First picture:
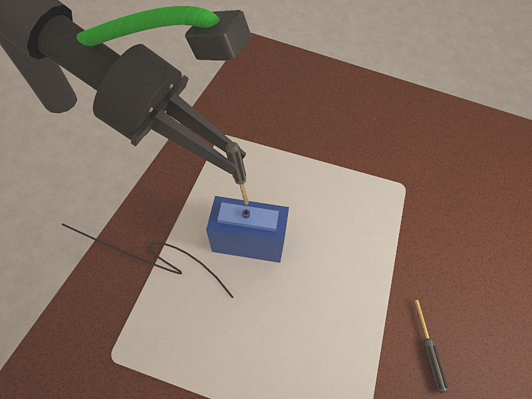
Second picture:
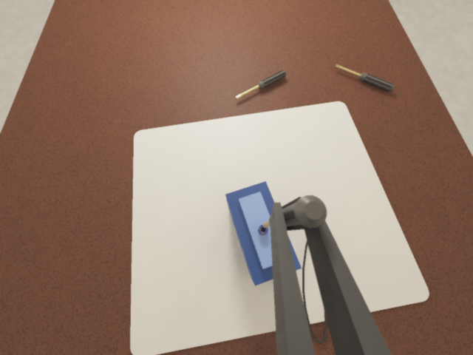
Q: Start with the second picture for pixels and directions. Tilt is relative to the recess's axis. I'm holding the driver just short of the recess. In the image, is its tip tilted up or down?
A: Up
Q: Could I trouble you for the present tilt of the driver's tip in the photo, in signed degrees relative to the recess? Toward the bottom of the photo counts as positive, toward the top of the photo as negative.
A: -6°
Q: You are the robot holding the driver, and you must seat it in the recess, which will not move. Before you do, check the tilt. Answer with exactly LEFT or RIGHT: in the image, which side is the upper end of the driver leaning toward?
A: RIGHT
